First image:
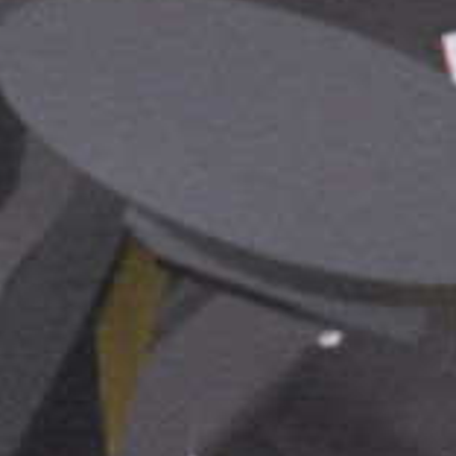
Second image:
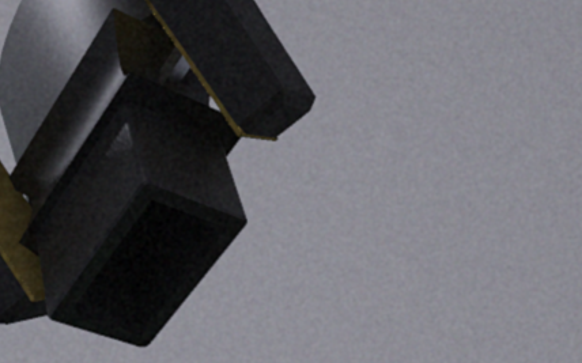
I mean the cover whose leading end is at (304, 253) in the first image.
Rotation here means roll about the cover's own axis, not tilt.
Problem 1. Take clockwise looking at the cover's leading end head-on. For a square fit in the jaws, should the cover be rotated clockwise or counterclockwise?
clockwise
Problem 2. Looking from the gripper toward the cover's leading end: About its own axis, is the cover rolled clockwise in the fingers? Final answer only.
yes
